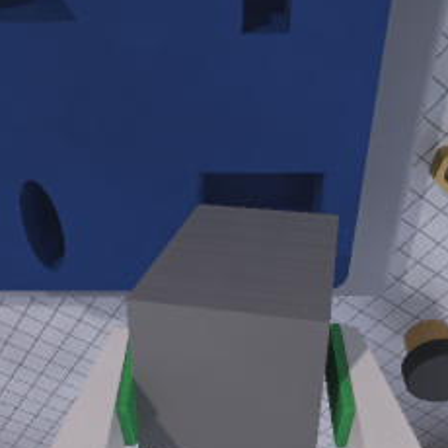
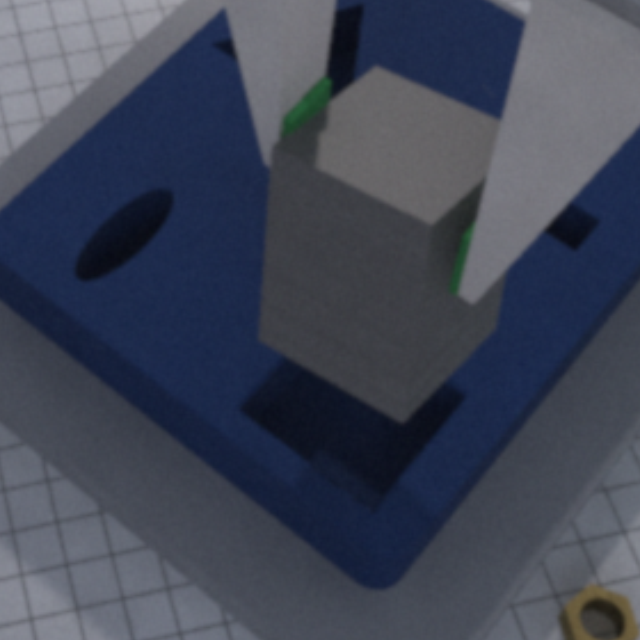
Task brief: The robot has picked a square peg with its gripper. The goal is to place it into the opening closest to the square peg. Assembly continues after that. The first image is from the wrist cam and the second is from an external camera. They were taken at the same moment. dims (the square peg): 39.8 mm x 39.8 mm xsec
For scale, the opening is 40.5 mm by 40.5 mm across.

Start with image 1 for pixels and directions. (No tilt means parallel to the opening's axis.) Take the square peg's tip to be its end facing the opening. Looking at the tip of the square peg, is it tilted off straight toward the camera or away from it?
Away

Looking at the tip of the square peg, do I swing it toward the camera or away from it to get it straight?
Toward

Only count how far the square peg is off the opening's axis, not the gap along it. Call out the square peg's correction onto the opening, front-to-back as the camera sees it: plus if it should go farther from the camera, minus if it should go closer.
+3.3 mm

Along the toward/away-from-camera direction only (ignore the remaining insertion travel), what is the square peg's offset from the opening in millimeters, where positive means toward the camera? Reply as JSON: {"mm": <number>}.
{"mm": 3.3}

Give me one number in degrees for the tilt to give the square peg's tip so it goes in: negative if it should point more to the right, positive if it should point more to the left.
+10°

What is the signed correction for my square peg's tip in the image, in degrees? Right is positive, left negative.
-10°
